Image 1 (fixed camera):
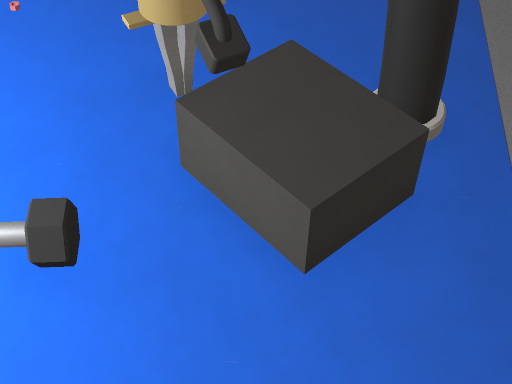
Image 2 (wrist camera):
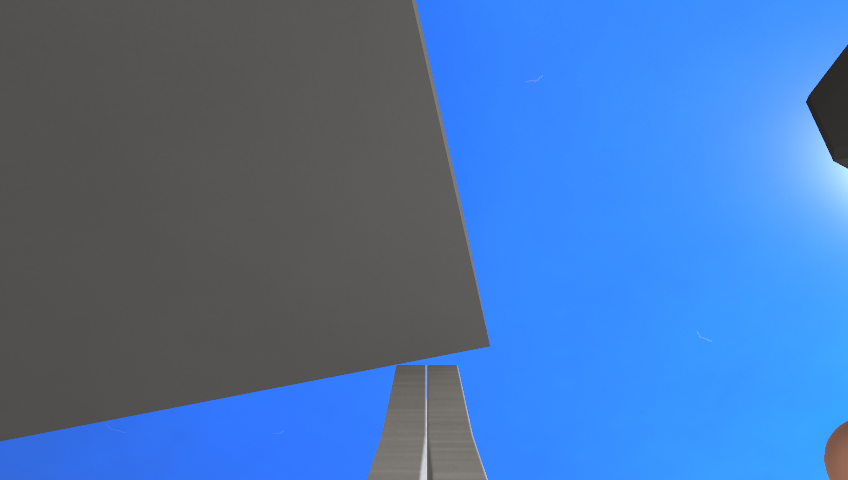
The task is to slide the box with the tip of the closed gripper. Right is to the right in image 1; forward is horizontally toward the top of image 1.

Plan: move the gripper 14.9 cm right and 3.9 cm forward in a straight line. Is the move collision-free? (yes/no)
no
